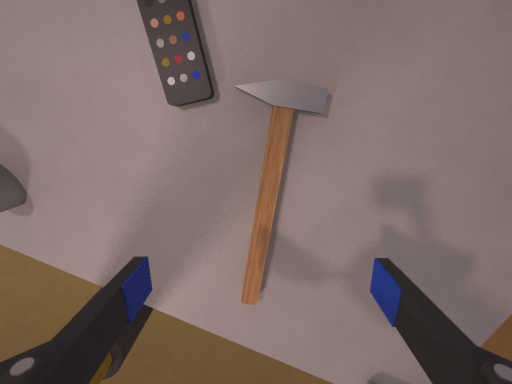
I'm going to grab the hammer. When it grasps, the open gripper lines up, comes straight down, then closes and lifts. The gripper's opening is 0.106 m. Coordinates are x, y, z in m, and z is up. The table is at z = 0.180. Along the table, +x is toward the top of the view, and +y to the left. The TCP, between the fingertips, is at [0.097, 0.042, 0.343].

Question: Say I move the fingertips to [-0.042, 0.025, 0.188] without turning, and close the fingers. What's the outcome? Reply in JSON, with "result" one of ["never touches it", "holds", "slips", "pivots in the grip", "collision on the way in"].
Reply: {"result": "pivots in the grip"}
